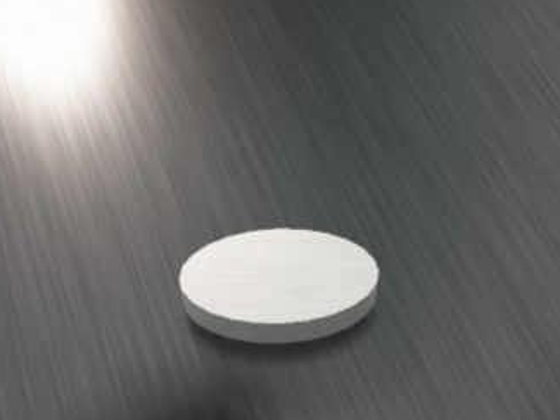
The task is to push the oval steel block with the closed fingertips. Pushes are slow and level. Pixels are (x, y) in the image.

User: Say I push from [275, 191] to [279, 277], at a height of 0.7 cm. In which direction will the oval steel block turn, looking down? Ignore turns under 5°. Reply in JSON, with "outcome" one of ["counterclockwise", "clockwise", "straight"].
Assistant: {"outcome": "straight"}
